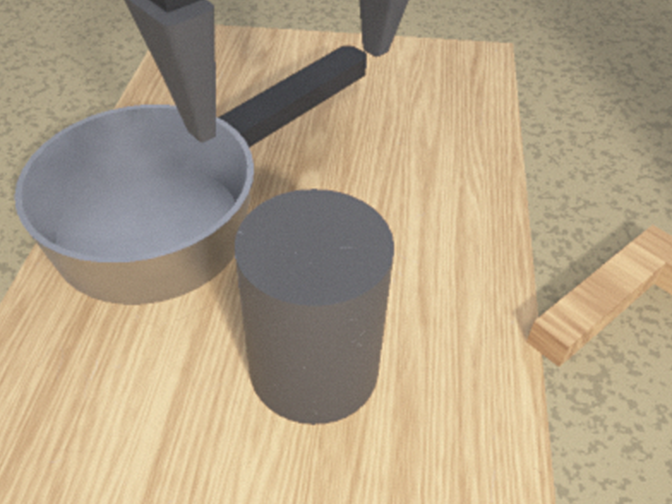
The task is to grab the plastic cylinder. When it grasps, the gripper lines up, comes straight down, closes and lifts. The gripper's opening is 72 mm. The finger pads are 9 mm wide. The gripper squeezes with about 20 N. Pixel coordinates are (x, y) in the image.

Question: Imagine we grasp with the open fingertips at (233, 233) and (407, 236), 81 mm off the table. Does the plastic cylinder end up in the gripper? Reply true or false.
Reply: true
